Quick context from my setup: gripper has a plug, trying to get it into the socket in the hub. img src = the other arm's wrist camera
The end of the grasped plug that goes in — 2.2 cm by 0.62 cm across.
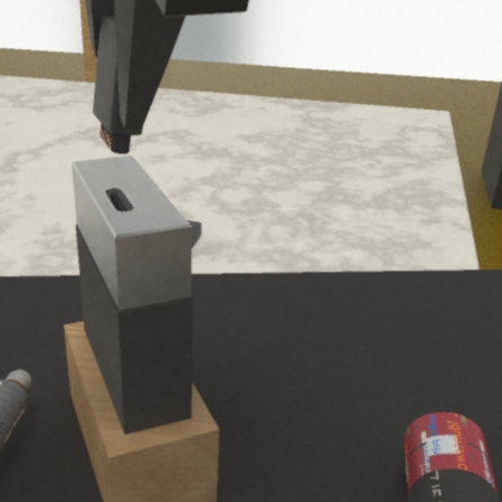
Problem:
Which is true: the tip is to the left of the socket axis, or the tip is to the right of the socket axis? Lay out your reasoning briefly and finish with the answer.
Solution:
Tip at (114, 144), socket at (118, 199)
Gap along the axis ≈ 21.5 mm
Pushed straight in, it lands at (116, 202)
Its miss has a component of 2.1 px to the left
Scale that way ≈ 2.8 px/mm
Offset = 2.1 / 2.8 = 0.8 mm
Final answer: left

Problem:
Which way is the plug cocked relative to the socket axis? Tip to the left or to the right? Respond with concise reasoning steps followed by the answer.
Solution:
Tip at (114, 144)
10 mm back along its center line: (117, 115)
If it were straight, that would be at (112, 115)
The difference has a component of 4.6 px to the right
At about 3.01 px/mm, that's 4.6 / 3.01 = 1.5 mm
Its top leans asin(1.5 / 10) = 9° that way, so its tip points to the left
Final answer: left

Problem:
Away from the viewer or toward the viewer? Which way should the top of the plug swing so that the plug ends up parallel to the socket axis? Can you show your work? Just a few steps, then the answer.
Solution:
If it were straight, the plug would be seen about 72° from end-on
It's seen about 74° from end-on
Its top leans 74 - 72 = 2° away from the viewer, so its tip points toward the viewer
Final answer: toward

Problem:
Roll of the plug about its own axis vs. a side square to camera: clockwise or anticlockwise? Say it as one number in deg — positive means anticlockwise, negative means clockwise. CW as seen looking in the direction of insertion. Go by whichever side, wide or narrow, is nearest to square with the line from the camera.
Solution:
16

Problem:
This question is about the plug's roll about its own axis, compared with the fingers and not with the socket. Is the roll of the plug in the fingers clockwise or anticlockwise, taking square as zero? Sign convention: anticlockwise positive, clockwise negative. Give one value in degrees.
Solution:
-4
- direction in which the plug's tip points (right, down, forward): [-0.15, 0.90, 0.42]
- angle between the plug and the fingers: 24°
